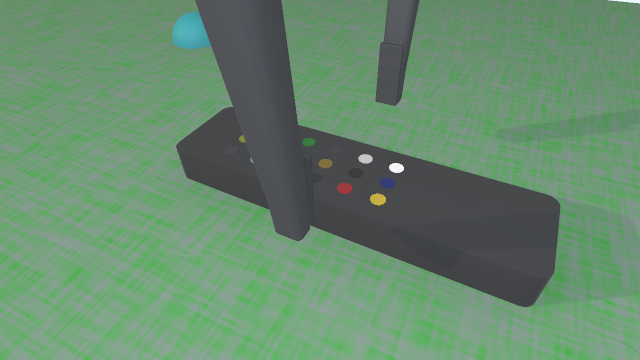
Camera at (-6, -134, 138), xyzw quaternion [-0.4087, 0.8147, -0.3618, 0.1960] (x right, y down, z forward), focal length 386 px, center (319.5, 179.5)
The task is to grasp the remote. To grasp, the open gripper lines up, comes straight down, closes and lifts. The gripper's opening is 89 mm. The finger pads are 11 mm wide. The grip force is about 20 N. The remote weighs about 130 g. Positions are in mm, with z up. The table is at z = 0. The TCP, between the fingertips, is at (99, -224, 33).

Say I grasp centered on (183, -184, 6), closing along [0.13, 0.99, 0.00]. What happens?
It slips out as the fingers close.
